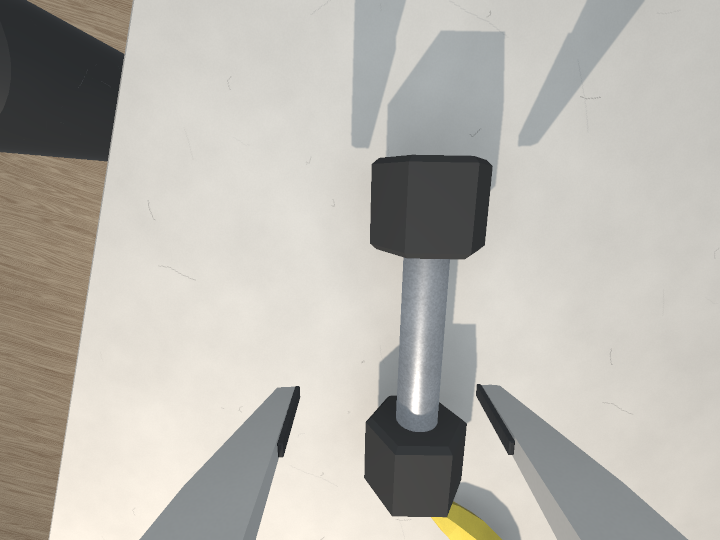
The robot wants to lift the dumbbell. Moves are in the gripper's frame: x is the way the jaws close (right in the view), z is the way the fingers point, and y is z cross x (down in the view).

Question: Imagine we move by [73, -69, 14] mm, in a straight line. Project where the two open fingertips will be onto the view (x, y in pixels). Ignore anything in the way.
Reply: [485, 208] and [664, 206]

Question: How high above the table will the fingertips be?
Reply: 69 mm

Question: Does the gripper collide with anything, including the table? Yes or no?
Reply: No
